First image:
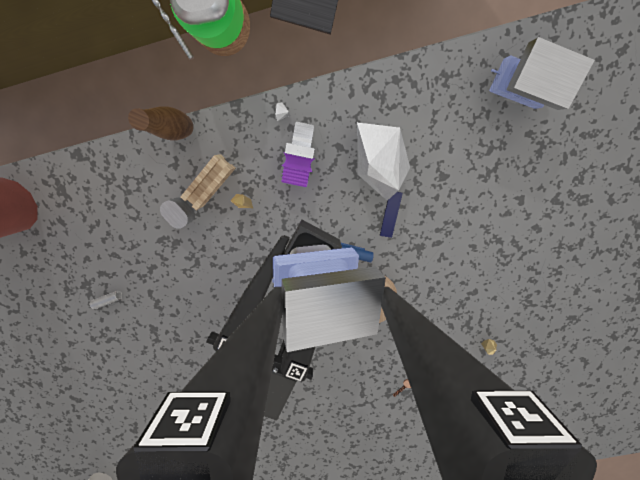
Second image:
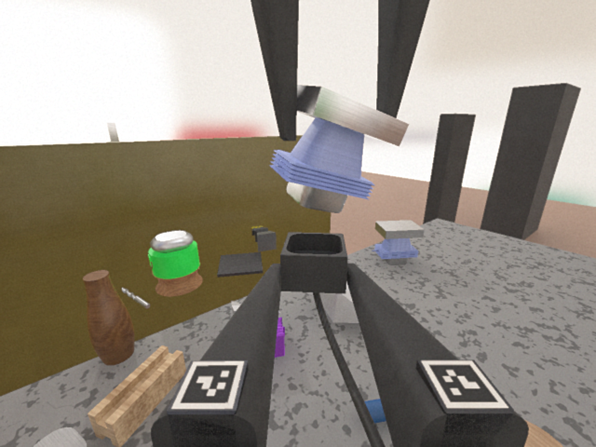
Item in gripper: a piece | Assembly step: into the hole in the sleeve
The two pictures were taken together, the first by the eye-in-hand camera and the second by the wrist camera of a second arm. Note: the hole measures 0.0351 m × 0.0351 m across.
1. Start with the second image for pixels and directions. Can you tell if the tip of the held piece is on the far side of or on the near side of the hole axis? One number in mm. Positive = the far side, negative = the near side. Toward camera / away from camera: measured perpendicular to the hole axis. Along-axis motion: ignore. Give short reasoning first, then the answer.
The second image: tip at [312, 201], hole at [314, 242]
The first image: tip at [309, 263], hole at [310, 256]
Let g be the gap along the axis, d the offset away from the second image's camera, and s the offset to the right in the second image
s ≈ -1.6 mm
In the second image it looks 26.1 mm out along the axis: 0.93 g + 0.37 d = 26.1
In the first image it looks 5.1 mm out along the axis: 0.33 g - 0.87 d + 0.37 s = 5.1
Solving: g = 26.6 mm, d = 3.6 mm
So: 3.6

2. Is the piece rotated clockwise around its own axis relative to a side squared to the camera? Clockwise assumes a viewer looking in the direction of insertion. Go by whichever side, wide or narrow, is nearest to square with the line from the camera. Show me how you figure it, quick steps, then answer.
Across its tip, its midline runs from [292, 197] to [331, 205]
Square to the camera, that would run from [291, 194] to [334, 209]
So it's rolled about 31° counterclockwise
So: No

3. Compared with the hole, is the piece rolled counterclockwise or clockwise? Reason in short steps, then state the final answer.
Across its tip, its midline runs from [292, 197] to [331, 205]
Matched to the hole, that would run from [291, 194] to [334, 209]
So it's rolled about 29° counterclockwise
So: Counterclockwise
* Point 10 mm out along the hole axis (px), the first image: [309, 260]
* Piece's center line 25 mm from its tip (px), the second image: [326, 164]
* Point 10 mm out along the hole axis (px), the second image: [314, 228]
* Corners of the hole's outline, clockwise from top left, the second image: [291, 233], [340, 234], [343, 254], [284, 253]
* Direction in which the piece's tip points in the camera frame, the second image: [-0.31, 0.89, 0.34]
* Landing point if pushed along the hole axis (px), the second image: [312, 240]
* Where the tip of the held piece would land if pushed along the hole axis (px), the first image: [310, 252]
